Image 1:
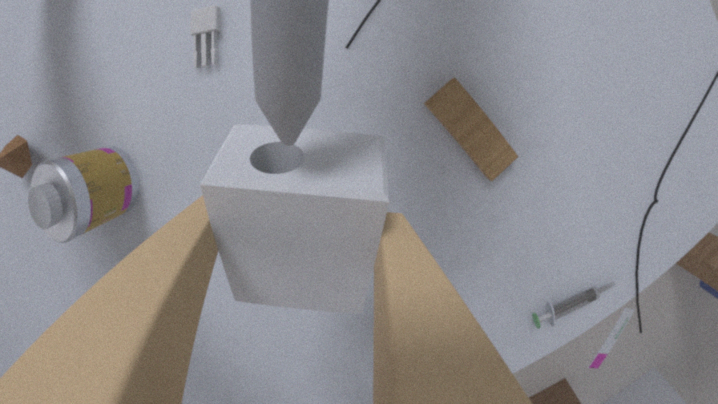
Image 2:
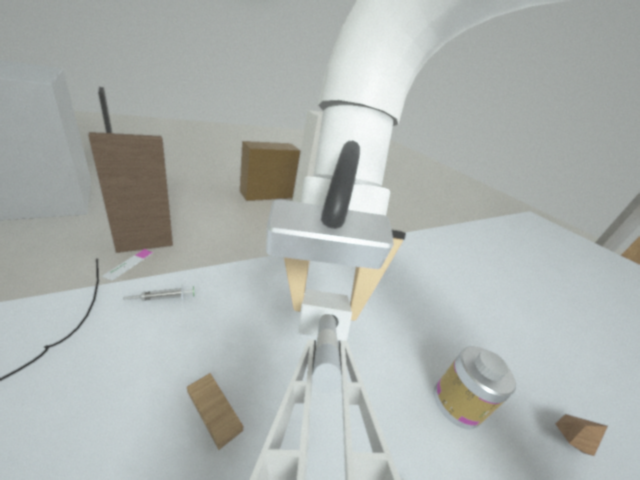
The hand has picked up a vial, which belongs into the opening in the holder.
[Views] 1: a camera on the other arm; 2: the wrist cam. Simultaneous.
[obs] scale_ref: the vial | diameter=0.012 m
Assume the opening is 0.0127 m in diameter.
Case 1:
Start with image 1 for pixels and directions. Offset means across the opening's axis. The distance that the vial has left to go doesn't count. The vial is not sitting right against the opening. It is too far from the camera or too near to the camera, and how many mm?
Too near to the camera, by 6.2 mm.

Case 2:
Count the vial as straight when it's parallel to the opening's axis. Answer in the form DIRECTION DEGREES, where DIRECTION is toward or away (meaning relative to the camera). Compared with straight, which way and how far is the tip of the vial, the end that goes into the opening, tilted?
away 7

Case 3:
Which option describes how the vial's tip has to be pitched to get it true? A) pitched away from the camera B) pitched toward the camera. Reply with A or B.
B

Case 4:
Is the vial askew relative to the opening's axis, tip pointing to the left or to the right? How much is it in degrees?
1° right
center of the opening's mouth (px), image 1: x=277, y=156
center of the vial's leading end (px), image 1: x=288, y=140
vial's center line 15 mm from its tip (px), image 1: x=288, y=74
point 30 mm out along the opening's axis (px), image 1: x=275, y=26
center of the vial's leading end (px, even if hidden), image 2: x=327, y=318
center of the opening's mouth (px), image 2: x=330, y=322
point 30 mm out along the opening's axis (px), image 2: x=331, y=338
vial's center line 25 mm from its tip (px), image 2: x=327, y=327
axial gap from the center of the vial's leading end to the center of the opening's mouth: 8.2 mm
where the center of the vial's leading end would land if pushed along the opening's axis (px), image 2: x=327, y=314
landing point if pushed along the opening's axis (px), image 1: x=289, y=173

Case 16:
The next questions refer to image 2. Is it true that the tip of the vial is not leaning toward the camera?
Yes
